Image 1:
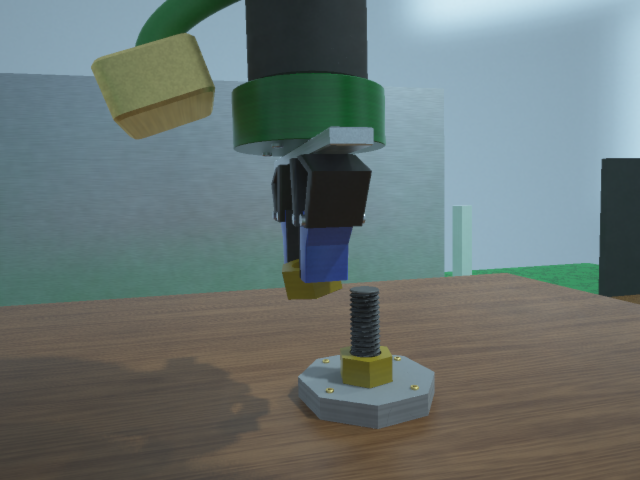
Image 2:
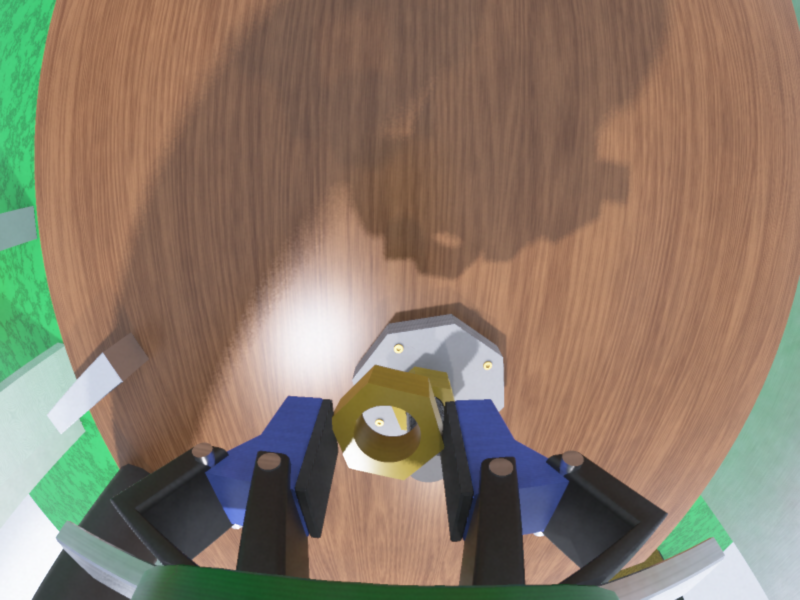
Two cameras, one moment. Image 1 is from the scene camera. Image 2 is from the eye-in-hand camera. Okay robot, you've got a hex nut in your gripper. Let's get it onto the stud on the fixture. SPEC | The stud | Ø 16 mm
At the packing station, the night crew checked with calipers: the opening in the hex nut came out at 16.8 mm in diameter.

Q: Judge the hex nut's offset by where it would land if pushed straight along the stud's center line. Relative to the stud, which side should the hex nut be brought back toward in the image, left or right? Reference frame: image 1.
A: Right
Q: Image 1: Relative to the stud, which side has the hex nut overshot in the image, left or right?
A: Left
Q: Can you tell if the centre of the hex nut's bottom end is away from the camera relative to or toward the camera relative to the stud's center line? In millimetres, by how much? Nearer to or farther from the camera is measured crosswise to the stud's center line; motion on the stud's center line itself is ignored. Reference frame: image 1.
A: 21.0 mm toward
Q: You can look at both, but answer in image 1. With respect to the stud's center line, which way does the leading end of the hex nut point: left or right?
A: right
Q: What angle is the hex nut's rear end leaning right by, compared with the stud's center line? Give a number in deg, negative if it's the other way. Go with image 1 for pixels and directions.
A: -10
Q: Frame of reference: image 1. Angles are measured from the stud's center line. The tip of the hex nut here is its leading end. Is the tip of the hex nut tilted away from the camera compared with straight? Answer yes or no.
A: yes
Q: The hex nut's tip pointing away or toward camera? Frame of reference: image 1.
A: away
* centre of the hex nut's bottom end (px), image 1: (314, 289)
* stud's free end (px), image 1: (364, 288)
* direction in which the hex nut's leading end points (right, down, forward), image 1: [0.20, 0.96, 0.17]
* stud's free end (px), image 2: (430, 469)
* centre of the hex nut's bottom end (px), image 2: (391, 411)
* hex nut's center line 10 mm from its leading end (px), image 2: (388, 428)
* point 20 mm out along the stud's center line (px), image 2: (434, 516)
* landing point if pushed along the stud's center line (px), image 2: (391, 402)
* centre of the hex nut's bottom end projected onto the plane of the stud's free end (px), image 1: (315, 298)
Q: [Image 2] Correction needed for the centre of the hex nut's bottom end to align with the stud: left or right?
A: right
